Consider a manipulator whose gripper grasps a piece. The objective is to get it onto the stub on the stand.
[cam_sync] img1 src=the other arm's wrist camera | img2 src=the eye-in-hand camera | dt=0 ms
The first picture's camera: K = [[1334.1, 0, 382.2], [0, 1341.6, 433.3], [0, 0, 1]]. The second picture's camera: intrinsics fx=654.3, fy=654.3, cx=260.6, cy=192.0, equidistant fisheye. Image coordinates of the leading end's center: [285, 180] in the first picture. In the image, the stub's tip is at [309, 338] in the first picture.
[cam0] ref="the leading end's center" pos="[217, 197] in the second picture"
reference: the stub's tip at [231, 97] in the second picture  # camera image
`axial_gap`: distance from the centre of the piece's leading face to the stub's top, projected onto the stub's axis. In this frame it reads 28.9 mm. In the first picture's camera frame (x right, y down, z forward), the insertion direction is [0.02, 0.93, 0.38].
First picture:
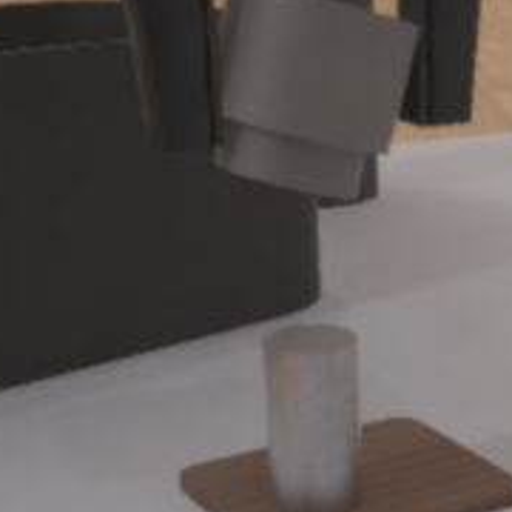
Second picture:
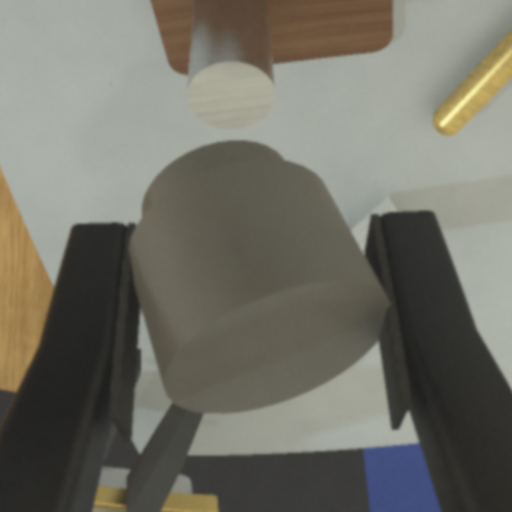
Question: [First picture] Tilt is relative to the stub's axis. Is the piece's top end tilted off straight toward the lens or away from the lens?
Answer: Away from the lens, 6 degrees.
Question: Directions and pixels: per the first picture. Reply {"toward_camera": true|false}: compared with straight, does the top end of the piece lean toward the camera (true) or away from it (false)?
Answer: {"toward_camera": false}
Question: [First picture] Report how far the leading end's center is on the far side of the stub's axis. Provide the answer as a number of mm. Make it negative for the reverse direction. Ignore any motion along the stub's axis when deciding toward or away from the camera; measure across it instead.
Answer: 2
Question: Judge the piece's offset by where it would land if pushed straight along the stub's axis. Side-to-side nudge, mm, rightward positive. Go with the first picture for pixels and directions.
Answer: 3 mm
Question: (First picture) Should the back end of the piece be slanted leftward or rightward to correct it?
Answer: It should be slanted leftward.
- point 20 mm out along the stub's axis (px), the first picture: [305, 231]
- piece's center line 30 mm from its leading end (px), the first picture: [324, 7]
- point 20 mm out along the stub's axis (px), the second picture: [231, 169]
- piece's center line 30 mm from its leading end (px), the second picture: [278, 350]
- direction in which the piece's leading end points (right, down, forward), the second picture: [-0.33, -0.70, 0.63]
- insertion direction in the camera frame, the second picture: [-0.04, -0.75, 0.66]
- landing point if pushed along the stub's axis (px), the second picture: [218, 86]
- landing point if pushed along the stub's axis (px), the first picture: [292, 336]
